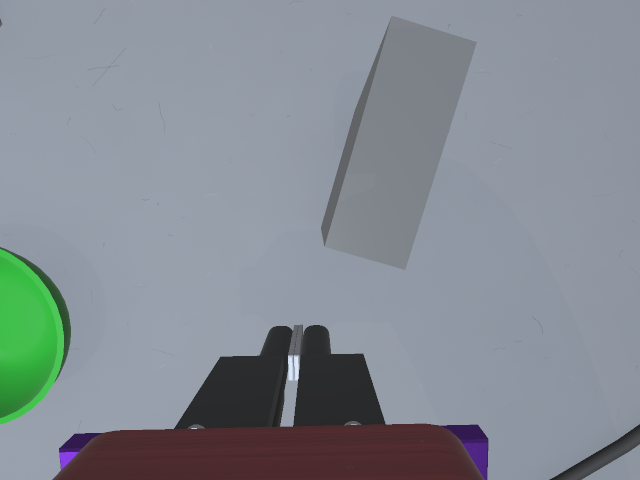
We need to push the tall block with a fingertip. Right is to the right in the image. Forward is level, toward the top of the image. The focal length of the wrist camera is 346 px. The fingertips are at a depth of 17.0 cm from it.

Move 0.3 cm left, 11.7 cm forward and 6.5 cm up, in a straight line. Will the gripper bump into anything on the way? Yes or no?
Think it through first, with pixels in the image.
Path of the gripper's tip: [298, 334] to [272, 8]
Height above the table: 1.4 cm to 7.9 cm
After 4.5 cm, a finger hits the tall block at [375, 260].
Answer: Yes

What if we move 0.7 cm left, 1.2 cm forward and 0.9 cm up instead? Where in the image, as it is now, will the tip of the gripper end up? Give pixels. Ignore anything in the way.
[282, 316]

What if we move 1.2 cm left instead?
[274, 335]
